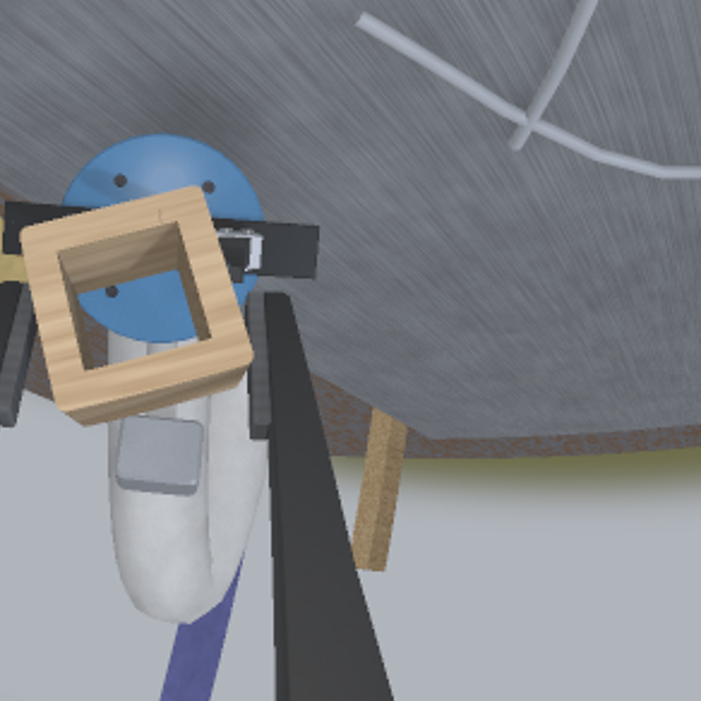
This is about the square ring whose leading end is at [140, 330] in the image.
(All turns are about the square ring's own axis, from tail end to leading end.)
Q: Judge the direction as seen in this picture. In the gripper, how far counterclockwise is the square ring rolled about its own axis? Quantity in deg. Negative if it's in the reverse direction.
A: 18
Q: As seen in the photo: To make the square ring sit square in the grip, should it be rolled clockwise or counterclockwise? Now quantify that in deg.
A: Clockwise, 18 degrees
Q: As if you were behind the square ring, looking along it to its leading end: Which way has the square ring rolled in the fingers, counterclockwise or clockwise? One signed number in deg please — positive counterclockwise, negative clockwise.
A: 18
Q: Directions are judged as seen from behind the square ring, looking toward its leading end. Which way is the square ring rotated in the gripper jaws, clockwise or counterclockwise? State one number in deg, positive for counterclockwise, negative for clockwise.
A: 18
